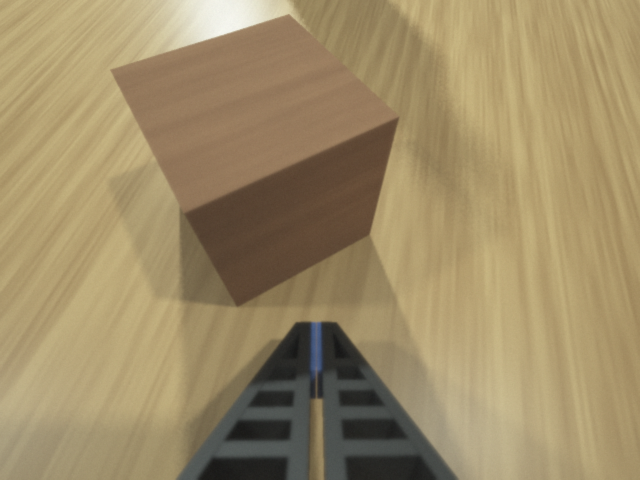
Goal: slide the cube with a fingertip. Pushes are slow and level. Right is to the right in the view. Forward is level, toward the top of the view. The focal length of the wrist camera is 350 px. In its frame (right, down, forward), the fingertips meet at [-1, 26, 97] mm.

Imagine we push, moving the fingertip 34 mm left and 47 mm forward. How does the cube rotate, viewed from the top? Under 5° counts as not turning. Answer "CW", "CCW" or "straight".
CW

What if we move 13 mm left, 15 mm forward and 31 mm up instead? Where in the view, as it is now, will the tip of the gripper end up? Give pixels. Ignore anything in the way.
[259, 228]

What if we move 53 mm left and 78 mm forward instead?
[180, 134]

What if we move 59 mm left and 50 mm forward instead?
[147, 191]

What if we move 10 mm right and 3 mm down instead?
[350, 336]
